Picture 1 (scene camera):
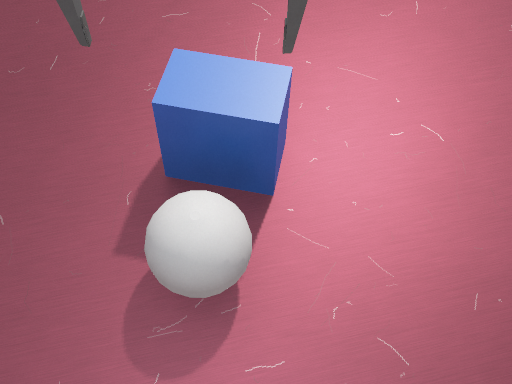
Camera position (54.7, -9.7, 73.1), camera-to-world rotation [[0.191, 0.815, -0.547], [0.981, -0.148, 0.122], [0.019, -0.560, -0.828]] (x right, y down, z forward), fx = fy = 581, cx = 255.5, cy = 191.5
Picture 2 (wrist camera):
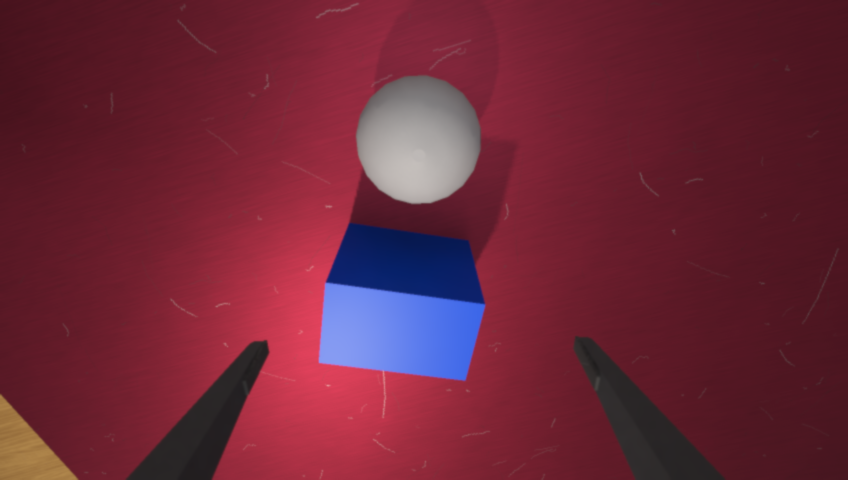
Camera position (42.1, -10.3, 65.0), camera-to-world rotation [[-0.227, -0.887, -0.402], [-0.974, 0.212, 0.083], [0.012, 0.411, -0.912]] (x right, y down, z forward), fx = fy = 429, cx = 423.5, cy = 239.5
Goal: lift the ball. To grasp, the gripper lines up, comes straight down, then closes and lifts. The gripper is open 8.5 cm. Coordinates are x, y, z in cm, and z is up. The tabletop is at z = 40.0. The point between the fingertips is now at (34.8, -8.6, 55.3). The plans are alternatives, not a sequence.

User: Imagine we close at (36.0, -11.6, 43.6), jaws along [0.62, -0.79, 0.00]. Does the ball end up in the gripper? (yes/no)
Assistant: no

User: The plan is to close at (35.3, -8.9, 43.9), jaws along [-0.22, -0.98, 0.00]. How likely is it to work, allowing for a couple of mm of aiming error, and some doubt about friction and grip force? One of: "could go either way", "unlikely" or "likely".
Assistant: unlikely

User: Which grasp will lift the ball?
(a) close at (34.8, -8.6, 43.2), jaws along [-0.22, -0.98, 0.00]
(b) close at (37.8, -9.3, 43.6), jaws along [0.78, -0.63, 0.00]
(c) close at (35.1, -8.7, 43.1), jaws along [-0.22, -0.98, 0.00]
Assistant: (b)

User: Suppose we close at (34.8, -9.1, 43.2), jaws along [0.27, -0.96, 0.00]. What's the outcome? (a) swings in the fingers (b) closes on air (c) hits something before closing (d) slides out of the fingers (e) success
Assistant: c

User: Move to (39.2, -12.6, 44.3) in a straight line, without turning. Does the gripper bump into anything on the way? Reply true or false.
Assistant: true
